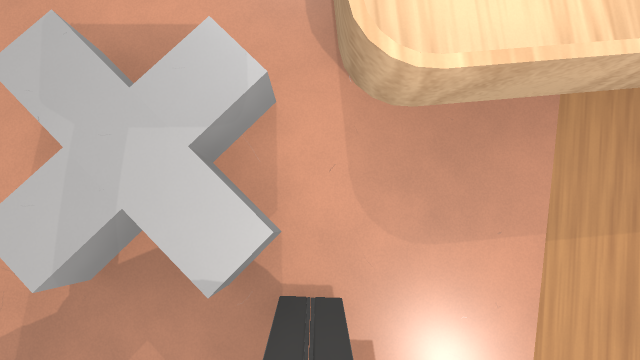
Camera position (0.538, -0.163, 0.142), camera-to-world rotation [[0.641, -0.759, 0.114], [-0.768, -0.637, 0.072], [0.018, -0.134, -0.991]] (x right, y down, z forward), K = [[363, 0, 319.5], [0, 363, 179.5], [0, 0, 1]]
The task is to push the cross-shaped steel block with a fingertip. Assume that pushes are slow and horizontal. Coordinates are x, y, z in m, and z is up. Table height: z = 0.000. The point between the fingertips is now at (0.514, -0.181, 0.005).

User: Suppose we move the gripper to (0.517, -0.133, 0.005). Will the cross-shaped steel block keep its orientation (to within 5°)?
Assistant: Yes

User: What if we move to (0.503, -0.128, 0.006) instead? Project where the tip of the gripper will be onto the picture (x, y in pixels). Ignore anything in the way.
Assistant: (181, 240)

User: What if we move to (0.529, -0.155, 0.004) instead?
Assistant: (284, 232)
